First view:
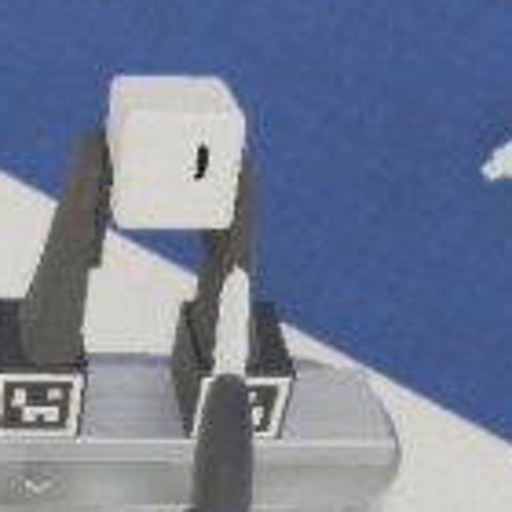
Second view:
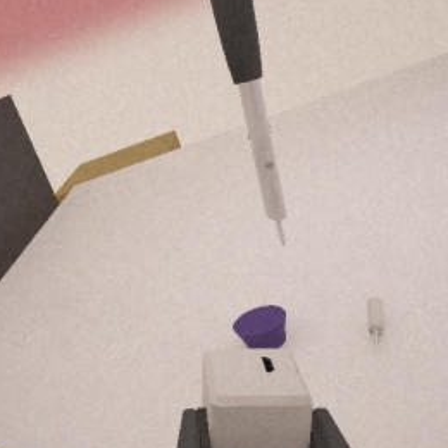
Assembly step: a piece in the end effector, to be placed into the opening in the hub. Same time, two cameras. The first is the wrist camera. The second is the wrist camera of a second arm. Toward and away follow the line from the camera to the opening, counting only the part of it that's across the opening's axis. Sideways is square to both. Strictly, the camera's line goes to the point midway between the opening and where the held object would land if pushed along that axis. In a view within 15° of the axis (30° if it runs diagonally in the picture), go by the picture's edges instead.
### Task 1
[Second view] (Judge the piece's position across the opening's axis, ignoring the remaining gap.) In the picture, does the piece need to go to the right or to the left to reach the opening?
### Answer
It needs to go to the left.

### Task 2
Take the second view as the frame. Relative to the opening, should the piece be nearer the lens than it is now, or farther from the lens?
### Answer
Farther

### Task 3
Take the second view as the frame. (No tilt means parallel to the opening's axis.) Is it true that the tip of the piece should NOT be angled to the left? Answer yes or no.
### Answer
no

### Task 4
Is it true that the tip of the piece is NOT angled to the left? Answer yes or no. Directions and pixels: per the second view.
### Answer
yes

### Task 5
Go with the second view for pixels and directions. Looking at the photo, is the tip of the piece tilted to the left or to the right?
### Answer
To the right.
